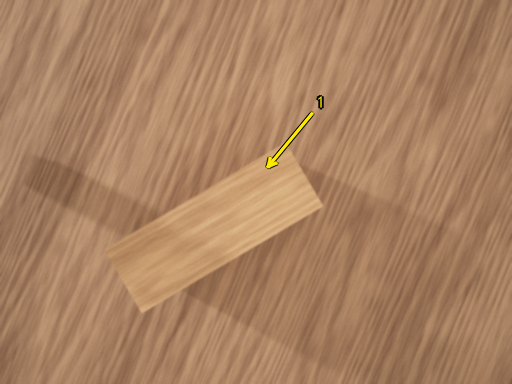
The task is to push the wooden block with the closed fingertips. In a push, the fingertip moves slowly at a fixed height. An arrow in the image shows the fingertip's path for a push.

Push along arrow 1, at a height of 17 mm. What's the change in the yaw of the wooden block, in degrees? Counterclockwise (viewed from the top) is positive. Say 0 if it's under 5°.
0

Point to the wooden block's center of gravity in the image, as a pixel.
(219, 223)
